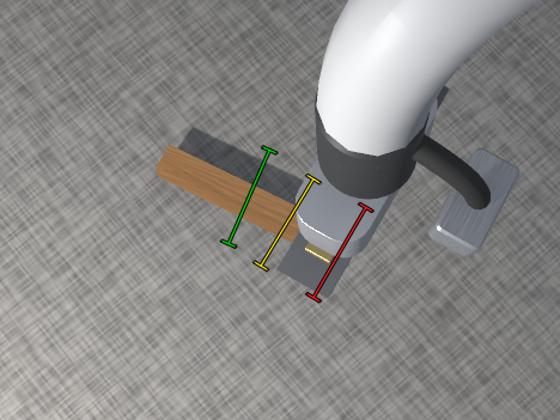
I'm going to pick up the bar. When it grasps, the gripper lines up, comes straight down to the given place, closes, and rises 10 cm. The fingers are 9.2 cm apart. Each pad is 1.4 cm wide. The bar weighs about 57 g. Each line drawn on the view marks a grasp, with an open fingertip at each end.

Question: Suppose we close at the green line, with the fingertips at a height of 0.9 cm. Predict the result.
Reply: It's held firmly, and lifts cleanly.
